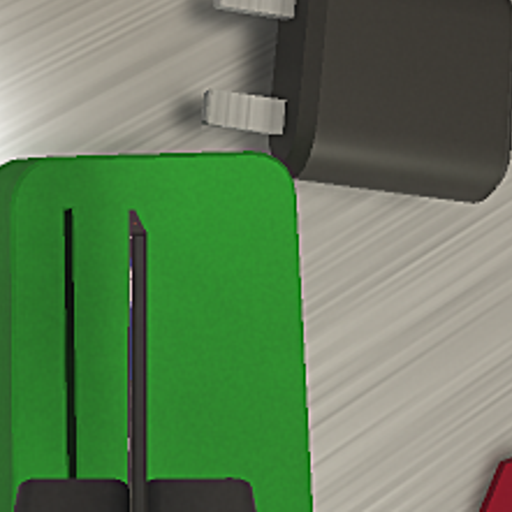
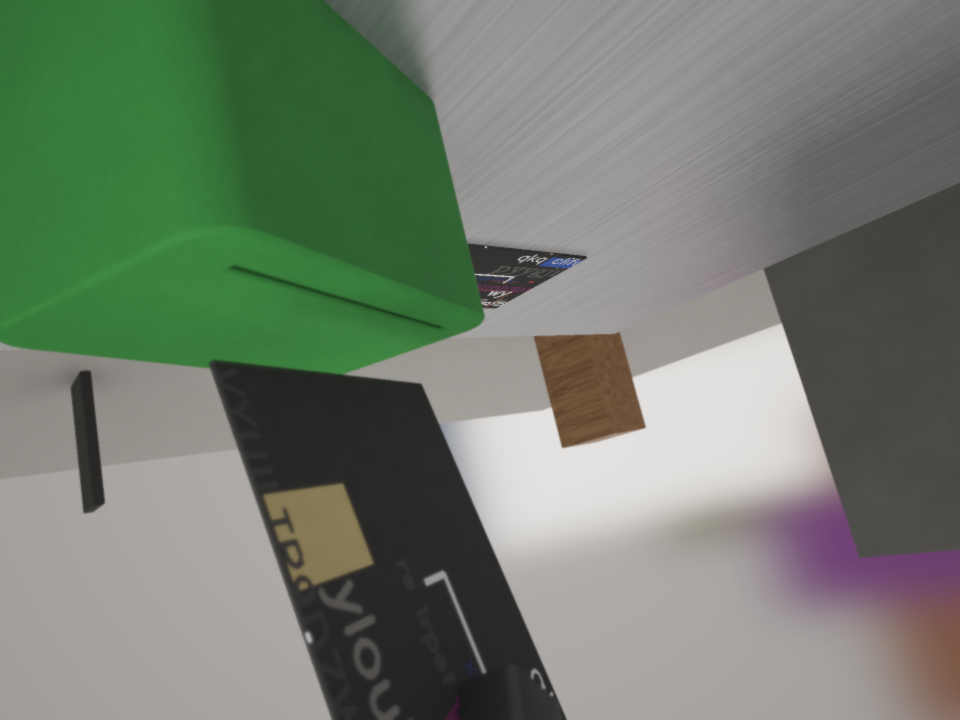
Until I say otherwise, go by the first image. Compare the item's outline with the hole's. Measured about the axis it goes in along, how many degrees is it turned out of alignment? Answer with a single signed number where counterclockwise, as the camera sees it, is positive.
-1.8 degrees

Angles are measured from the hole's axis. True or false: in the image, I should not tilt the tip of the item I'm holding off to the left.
False

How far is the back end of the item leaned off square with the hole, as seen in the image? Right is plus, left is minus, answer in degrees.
-11.6°

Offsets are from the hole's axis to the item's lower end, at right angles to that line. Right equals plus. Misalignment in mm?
6.5 mm

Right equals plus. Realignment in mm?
-6.5 mm
